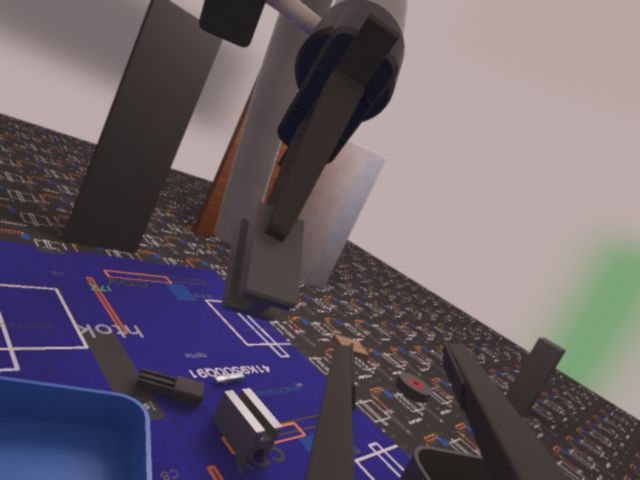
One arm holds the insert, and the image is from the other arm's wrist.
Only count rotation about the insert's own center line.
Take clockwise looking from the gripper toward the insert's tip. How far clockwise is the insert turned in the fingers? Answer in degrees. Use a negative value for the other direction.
-8
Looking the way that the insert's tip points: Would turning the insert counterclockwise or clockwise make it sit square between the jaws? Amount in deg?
clockwise, 8°
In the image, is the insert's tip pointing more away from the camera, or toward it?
toward
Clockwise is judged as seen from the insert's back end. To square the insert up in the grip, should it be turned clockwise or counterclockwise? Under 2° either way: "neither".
clockwise
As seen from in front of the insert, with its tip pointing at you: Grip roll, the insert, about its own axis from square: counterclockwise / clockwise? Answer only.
clockwise
